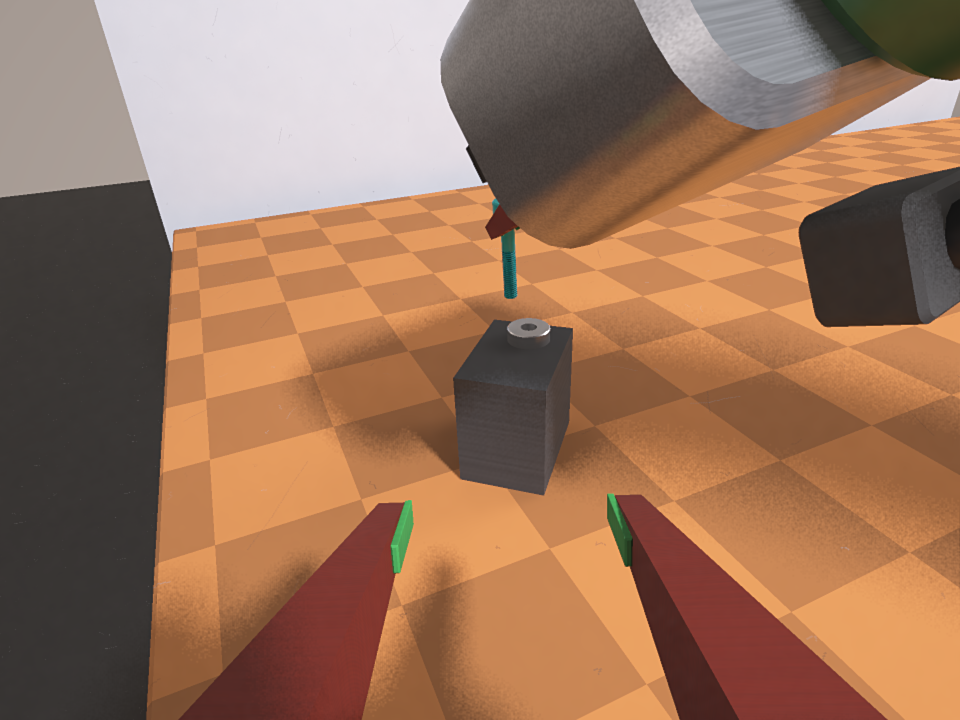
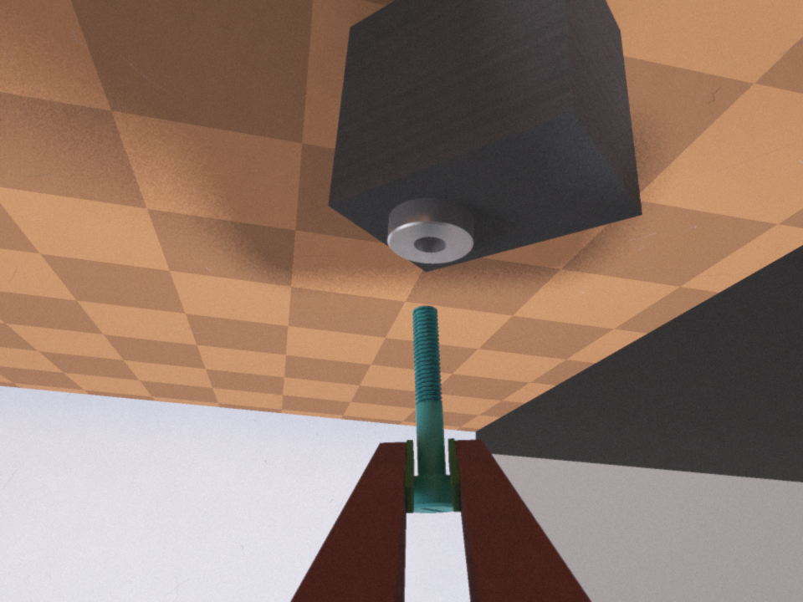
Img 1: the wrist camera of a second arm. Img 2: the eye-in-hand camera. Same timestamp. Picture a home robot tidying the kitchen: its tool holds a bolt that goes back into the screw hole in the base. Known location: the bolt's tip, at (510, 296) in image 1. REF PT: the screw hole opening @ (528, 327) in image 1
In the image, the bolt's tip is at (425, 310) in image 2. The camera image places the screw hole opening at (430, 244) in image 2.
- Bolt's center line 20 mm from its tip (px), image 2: (428, 394)

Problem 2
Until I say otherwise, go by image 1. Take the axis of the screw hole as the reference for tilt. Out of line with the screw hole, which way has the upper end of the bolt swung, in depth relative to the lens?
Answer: Toward the lens
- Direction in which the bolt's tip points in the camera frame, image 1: [0.07, 0.82, 0.57]
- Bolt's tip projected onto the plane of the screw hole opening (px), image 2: (426, 270)
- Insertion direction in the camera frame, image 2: [0.06, -0.92, 0.39]
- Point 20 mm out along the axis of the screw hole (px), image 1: (528, 284)
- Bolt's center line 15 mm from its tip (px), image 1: (509, 265)

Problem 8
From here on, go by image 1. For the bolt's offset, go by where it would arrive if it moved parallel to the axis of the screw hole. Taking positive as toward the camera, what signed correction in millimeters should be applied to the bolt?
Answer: +10.2 mm

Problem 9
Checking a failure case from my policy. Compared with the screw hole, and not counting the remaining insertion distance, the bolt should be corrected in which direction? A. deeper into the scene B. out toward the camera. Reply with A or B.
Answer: B

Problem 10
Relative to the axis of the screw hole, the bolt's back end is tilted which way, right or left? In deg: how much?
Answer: Left, 1.6°
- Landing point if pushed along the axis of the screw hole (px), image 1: (511, 317)
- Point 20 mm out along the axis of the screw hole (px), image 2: (426, 331)

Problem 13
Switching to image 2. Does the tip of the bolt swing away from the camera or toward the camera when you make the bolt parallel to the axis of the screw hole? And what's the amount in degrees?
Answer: Toward, 2.9°

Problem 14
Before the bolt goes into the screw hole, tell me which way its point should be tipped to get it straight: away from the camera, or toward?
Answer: Toward
